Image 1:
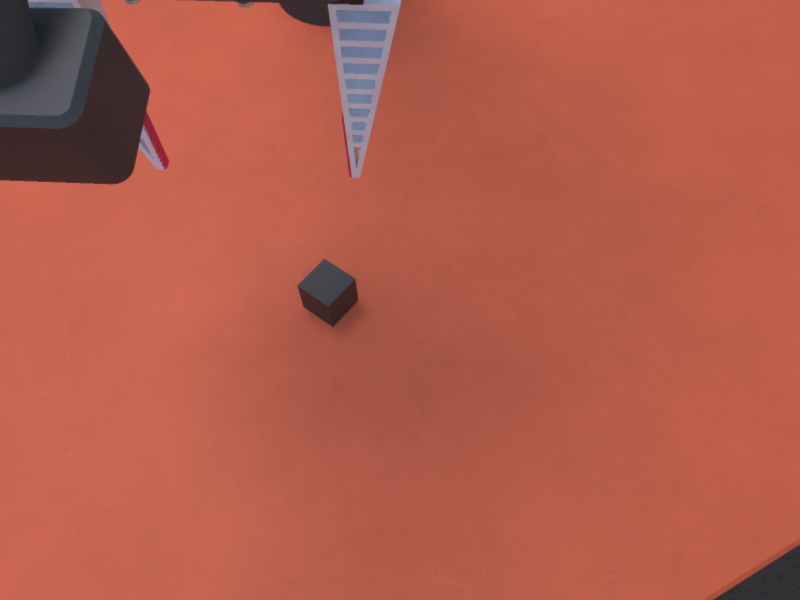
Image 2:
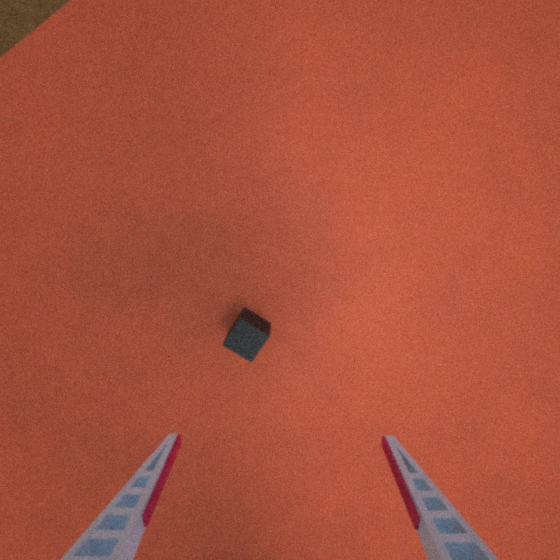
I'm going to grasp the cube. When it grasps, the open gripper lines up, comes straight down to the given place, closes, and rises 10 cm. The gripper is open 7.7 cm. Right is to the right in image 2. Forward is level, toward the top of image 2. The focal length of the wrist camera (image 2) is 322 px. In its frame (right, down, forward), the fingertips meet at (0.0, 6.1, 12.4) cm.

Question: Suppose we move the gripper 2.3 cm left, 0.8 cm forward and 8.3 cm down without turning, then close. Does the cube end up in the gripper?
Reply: Yes.

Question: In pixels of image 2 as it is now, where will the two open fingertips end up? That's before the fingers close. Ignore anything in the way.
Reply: (184, 332) and (307, 333)

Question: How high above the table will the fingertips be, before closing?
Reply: 0.9 cm

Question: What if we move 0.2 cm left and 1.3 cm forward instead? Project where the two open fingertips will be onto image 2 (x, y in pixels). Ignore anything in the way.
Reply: (172, 408) and (377, 410)

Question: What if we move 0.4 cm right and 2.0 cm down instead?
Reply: (203, 406) and (375, 407)

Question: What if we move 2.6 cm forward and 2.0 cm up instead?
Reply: (154, 415) and (407, 417)

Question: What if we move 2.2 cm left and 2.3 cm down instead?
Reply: (147, 402) and (317, 403)

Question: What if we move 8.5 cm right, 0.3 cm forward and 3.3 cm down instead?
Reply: (377, 384) and (538, 385)

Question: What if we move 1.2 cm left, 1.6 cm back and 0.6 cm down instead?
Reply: (160, 462) and (345, 463)

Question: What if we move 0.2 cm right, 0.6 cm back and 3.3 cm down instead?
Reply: (207, 399) and (364, 400)
